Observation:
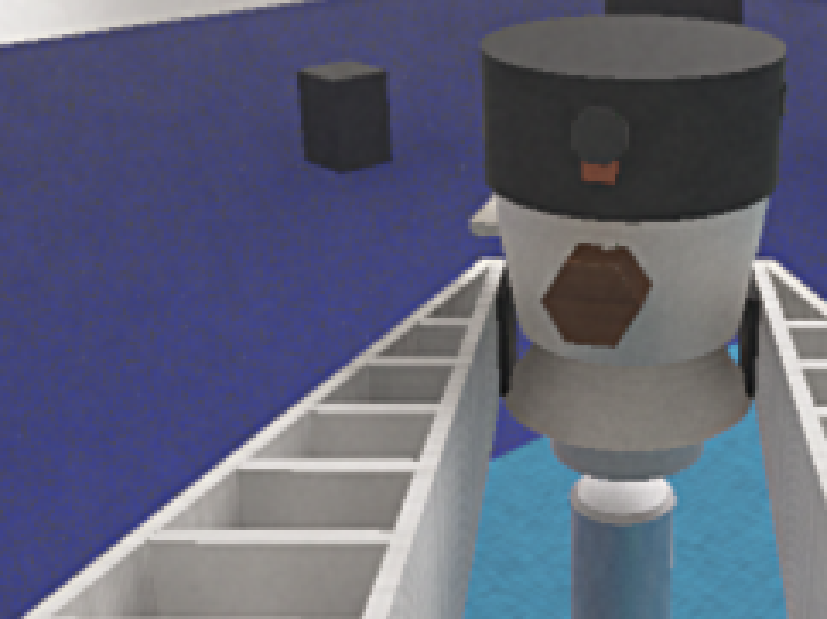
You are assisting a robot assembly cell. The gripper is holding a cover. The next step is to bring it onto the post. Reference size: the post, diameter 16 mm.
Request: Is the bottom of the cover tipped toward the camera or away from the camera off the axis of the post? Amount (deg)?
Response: Toward, 0.2°
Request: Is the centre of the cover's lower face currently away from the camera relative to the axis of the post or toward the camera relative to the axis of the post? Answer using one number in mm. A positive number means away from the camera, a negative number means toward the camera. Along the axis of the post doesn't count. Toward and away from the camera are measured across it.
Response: -1.7
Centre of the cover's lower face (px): (627, 443)
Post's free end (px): (622, 489)
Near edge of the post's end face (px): (621, 514)
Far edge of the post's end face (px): (622, 466)
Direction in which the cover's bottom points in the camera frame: [-0.01, 0.93, 0.38]
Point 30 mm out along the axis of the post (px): (623, 308)
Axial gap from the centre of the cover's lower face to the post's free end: 8.9 mm
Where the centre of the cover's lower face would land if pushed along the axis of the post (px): (626, 495)
